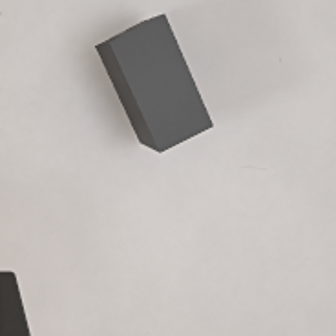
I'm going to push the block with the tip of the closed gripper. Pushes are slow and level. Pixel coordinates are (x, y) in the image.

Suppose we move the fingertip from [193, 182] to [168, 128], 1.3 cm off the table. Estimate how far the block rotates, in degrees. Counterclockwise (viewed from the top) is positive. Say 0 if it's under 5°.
0
